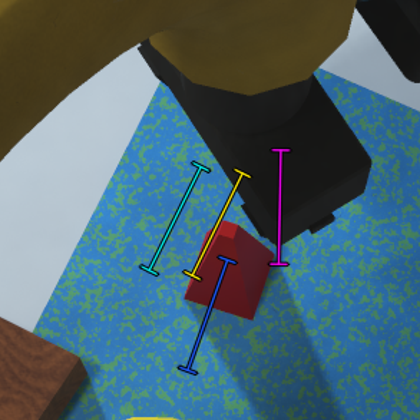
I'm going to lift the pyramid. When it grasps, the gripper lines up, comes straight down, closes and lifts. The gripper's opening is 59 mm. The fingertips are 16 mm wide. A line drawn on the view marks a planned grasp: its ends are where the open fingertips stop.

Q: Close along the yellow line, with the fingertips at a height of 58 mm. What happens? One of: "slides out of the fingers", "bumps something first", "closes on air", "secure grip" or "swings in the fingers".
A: secure grip
